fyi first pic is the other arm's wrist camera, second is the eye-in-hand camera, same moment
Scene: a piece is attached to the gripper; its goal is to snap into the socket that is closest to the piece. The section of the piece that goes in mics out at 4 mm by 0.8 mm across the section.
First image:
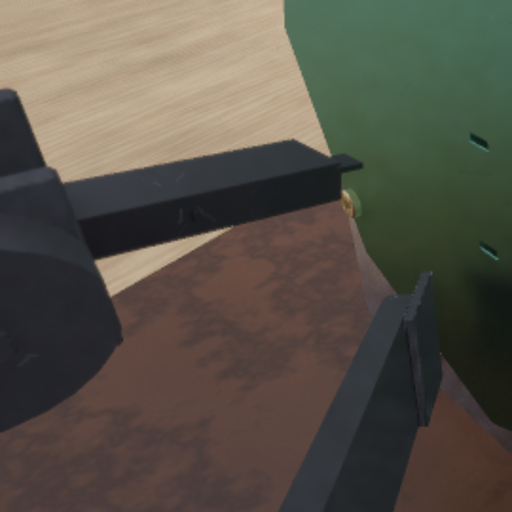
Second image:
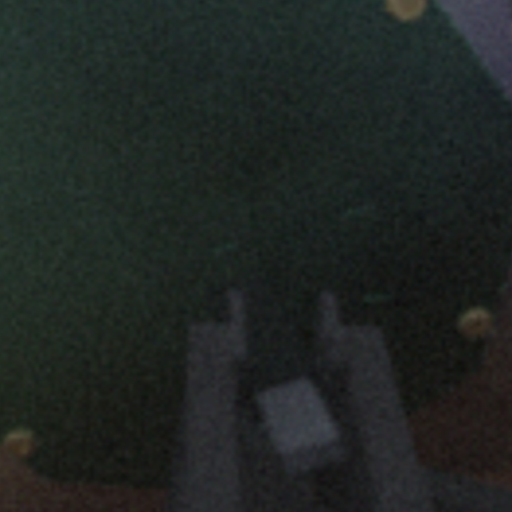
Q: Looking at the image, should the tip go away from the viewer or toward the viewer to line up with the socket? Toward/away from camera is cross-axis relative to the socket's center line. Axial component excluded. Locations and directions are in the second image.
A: Away
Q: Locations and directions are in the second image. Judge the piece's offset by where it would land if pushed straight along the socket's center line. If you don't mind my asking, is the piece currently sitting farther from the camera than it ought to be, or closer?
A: closer
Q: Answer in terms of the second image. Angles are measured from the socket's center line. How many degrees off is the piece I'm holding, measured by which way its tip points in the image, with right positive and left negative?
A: -7°
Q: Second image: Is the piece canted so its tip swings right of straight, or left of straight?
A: Left
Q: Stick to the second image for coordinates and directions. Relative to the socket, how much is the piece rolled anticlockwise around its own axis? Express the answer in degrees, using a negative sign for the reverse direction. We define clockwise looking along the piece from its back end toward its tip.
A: -1
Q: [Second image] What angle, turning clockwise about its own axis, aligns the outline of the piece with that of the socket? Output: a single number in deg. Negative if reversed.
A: -1
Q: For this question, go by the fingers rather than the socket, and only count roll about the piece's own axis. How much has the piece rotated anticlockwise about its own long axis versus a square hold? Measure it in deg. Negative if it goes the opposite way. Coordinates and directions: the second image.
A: 19
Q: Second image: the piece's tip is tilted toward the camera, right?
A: no
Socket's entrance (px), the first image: (478, 141)
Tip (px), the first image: (353, 160)
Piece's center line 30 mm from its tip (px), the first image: (98, 216)
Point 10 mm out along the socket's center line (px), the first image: (419, 161)
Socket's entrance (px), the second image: (219, 245)
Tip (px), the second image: (231, 283)
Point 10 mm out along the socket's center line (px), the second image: (222, 274)
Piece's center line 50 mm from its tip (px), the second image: (300, 429)
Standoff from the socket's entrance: 20.5 mm
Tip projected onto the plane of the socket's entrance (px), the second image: (224, 221)
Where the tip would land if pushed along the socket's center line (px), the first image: (485, 118)
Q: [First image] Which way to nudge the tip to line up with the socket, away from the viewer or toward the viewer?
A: Away
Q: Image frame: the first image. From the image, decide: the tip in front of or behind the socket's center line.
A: In front
